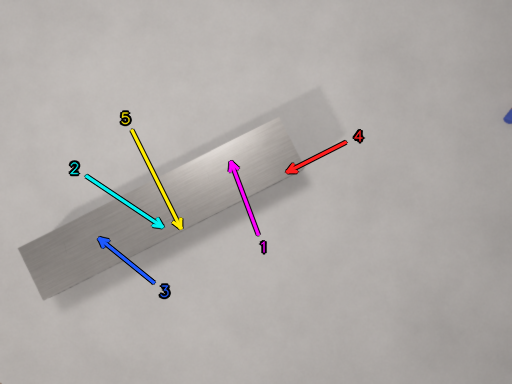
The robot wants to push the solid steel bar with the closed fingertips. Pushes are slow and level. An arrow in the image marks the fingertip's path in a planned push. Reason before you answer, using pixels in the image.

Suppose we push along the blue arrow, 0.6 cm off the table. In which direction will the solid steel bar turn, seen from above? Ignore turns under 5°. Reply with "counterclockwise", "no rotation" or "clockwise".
Center of mass: [166, 207]
Path: [153, 282] to [99, 238]
Looking along the push, its line passes 5.6 cm left of the center of mass.
Pushing on the left turns it clockwise.
Answer: clockwise
